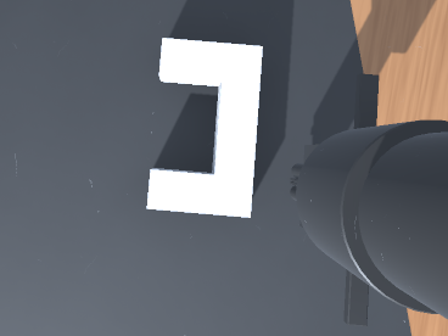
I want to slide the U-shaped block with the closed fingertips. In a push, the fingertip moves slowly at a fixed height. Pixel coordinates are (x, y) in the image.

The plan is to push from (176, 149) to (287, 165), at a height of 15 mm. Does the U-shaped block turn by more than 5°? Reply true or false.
true
